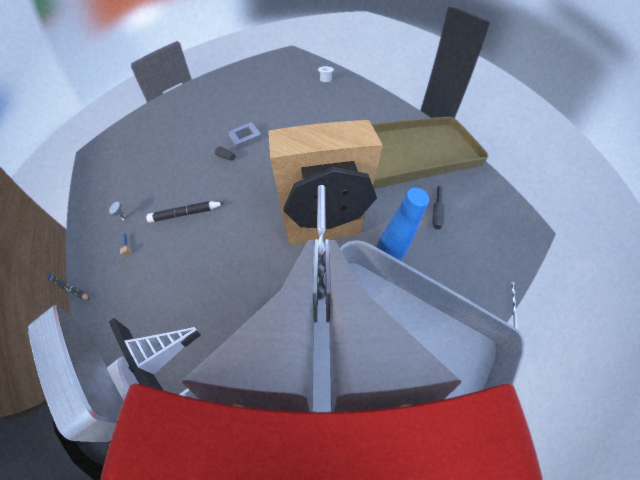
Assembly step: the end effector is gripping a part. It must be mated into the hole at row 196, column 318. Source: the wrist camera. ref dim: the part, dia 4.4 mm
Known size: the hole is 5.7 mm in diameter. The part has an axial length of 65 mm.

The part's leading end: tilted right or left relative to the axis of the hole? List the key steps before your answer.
Leading end at x=321, y=186
50 mm back along its center line: x=321, y=269
If it were straight, that would be at x=340, y=268
The difference has a component of 19.2 px left
At about 2.14 px/mm, that's 19.2 / 2.14 = 9.0 mm
Its rear end leans asin(9.0 / 50) = 10° that way, so its leading end points right
So: Right
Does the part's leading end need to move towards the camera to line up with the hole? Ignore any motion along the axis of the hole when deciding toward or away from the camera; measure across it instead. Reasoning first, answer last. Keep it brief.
Leading end at x=321, y=186, hole at x=318, y=196
Gap along the axis ≈ 8.3 mm
Pushed straight in, it lands at x=318, y=176
Its miss has a component of 19.1 px towards the camera
Scale that way ≈ 1.03 px/mm
Offset = 19.1 / 1.03 = 18.5 mm
So: No
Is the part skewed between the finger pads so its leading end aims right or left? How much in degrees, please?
0°
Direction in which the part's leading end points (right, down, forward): [0.00, -0.88, 0.48]
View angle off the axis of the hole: 52°
